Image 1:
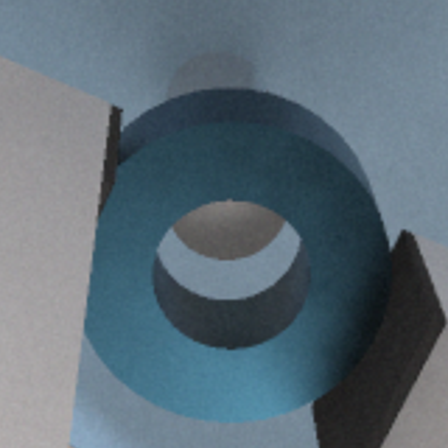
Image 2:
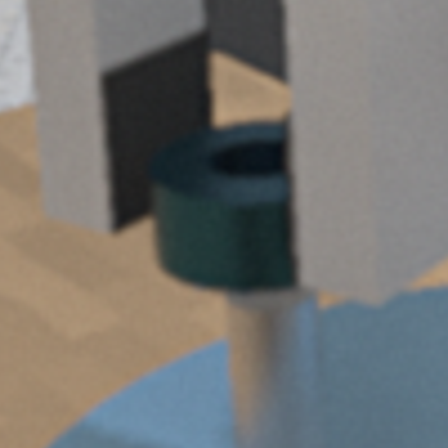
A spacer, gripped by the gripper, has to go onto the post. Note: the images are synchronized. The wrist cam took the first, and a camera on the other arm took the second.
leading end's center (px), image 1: (227, 230)
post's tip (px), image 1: (227, 202)
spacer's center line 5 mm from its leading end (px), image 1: (229, 254)
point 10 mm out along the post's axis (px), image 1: (231, 248)
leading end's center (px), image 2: (266, 247)
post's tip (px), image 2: (271, 290)
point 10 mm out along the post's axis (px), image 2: (266, 194)
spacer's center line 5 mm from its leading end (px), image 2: (263, 198)
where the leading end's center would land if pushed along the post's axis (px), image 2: (268, 292)
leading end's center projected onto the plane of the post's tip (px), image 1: (225, 209)
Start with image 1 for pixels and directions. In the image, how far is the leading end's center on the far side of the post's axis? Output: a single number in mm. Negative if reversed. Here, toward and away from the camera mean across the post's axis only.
+0.5
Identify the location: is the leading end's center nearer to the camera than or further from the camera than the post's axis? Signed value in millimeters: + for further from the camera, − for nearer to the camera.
+0.5
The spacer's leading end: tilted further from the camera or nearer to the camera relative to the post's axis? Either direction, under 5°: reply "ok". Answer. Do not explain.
ok
